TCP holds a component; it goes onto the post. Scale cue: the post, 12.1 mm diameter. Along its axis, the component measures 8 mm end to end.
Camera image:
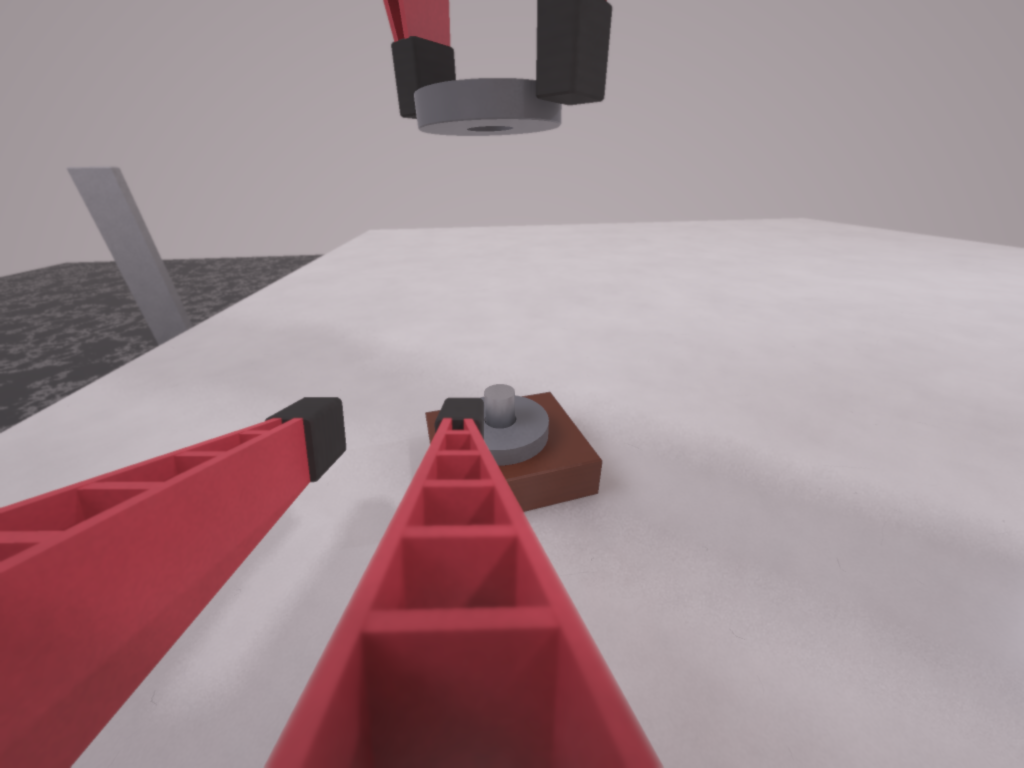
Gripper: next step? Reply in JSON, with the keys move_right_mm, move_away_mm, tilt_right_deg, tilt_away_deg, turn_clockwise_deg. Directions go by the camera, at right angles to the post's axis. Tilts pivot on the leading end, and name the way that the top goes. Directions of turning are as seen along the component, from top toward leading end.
{"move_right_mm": -0.1, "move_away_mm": 0.0, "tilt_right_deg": 1, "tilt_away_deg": -1, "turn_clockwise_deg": 0}
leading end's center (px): (490,128)
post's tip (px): (499,391)
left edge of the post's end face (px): (484,392)
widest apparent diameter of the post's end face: 31 px
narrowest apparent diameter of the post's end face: 16 px
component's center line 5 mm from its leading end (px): (489,106)
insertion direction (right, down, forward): [0.01, 0.87, 0.49]
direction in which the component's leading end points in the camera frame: [0.03, 0.87, 0.48]

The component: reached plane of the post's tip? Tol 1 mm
no
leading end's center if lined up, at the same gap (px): (489,128)
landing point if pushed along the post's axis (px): (499,391)
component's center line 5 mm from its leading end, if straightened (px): (489,106)
